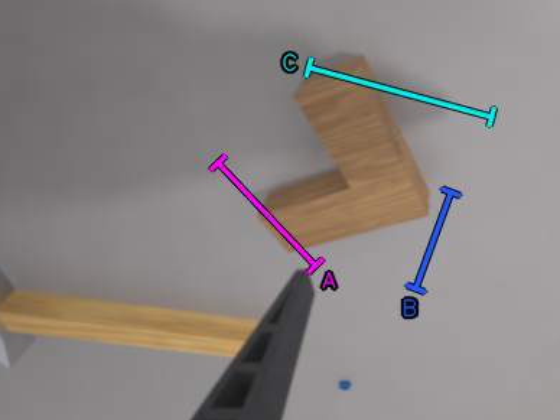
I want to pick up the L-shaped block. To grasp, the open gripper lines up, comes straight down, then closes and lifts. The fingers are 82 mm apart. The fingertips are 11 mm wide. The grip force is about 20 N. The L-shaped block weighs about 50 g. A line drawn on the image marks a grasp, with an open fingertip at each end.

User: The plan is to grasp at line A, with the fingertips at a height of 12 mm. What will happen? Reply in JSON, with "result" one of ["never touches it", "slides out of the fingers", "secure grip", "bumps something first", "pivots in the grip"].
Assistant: {"result": "secure grip"}
